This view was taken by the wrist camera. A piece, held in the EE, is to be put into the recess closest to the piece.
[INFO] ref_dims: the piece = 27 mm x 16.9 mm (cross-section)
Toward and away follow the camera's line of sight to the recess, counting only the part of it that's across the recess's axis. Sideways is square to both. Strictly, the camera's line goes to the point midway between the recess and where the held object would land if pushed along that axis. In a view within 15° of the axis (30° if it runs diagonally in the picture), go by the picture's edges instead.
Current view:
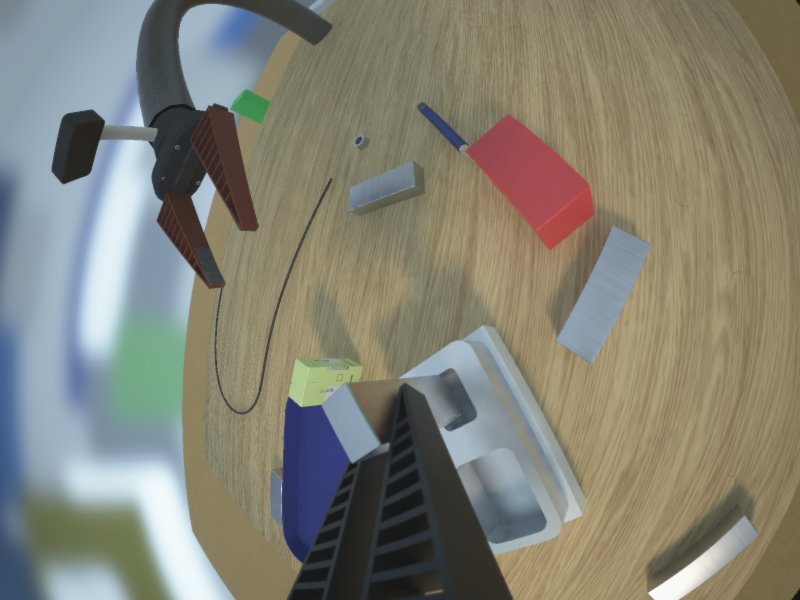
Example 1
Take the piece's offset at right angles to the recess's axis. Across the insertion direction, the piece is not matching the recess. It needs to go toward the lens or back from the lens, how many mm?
Toward the lens, 5.0 mm.
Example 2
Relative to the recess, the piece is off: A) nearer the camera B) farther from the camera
B
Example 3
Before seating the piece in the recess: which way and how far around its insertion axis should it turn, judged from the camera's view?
clockwise 8°
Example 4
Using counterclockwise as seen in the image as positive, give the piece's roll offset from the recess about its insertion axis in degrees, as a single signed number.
8
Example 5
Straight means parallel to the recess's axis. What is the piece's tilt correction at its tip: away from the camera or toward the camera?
The tip needs 4° toward the camera.
